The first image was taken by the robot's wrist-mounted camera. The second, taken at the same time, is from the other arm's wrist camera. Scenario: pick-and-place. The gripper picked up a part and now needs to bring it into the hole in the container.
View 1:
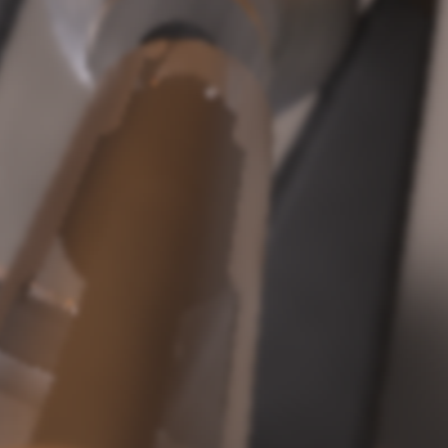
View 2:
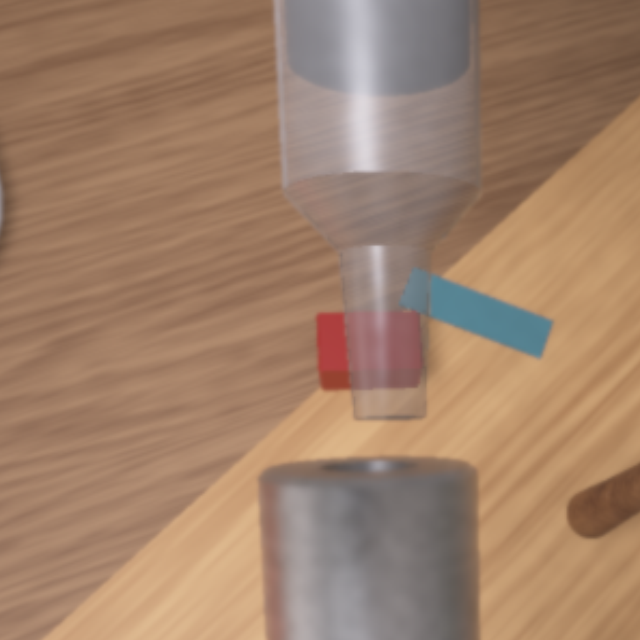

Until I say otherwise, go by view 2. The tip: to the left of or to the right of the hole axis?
right
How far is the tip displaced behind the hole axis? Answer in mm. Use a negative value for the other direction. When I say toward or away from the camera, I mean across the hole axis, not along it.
0.6
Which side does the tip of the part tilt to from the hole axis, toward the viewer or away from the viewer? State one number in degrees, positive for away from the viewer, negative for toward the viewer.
1
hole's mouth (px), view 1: (177, 62)
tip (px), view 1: (195, 71)
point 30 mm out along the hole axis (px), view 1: (123, 236)
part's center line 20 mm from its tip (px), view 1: (164, 182)
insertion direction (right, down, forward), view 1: [0.09, -0.13, 0.99]
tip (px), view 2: (390, 418)
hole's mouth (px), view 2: (369, 466)
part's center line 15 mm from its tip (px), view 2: (381, 140)
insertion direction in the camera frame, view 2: [0.02, 0.99, 0.12]
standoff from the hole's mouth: 2.6 mm
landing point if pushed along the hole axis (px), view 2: (391, 464)
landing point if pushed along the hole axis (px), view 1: (198, 59)
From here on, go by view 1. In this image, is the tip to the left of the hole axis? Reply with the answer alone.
no
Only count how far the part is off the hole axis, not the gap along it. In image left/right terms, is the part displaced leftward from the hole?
No
